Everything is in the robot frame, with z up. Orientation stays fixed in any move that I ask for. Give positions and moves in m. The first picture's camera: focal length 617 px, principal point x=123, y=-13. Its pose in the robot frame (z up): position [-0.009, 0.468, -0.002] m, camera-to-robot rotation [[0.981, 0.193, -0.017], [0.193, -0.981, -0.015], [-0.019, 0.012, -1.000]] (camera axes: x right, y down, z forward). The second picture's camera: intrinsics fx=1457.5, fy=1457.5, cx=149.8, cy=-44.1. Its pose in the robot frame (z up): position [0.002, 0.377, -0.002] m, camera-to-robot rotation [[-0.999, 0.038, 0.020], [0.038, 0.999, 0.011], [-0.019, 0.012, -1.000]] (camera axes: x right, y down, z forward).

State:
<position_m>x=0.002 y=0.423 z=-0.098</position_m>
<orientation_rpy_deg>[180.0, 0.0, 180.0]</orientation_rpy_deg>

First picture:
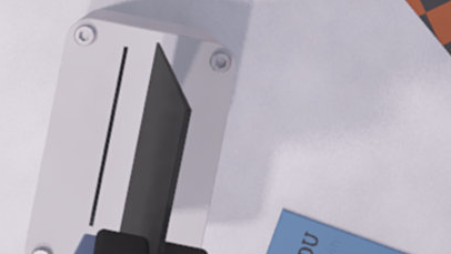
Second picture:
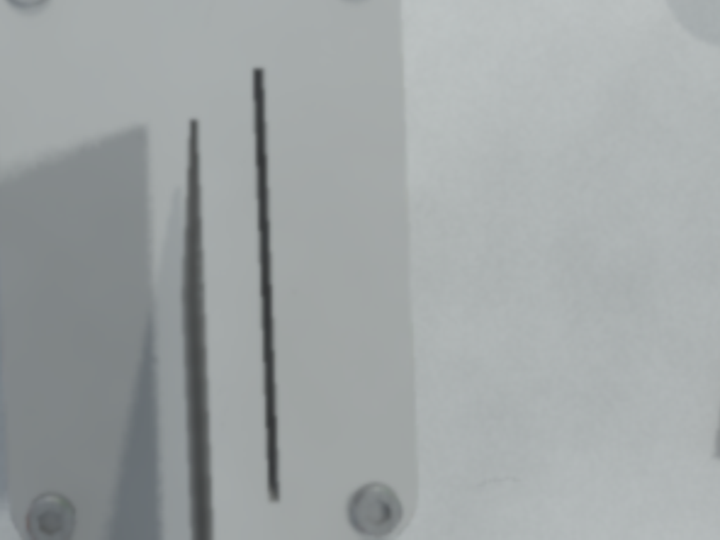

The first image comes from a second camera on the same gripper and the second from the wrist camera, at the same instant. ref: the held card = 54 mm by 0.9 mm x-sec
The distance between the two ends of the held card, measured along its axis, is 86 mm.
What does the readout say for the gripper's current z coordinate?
-0.098

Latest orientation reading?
[180.0, 0.0, 180.0]

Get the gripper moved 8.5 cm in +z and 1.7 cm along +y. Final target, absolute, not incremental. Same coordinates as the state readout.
x=0.002 y=0.440 z=-0.013

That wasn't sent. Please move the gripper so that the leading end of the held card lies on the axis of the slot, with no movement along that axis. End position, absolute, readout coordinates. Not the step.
x=-0.006 y=0.419 z=-0.098
